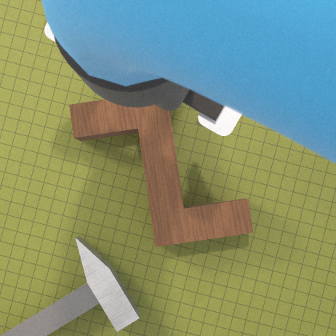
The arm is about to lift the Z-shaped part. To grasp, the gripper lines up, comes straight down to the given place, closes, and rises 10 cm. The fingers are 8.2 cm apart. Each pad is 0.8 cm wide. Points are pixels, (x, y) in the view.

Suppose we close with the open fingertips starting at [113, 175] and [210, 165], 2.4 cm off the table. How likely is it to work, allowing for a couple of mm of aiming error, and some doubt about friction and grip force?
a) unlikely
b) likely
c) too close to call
b
